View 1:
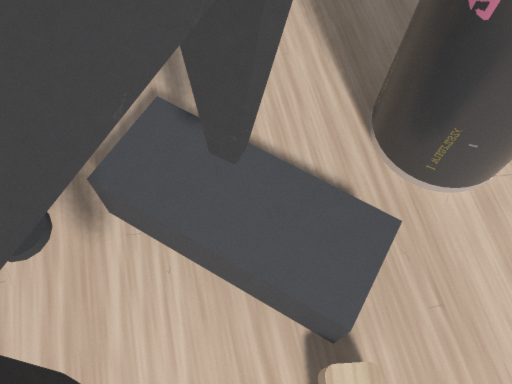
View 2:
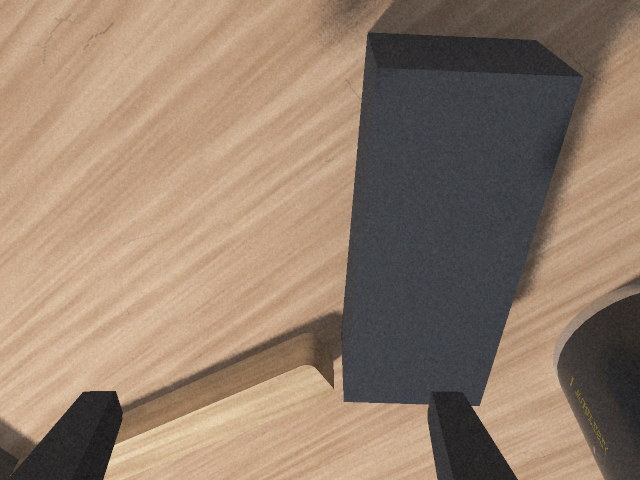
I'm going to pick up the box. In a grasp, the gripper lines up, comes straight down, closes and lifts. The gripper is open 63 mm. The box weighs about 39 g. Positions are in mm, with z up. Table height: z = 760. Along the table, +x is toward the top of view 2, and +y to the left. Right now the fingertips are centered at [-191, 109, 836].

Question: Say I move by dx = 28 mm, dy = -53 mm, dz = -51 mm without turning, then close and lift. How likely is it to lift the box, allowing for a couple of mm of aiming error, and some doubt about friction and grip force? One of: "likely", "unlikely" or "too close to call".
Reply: too close to call
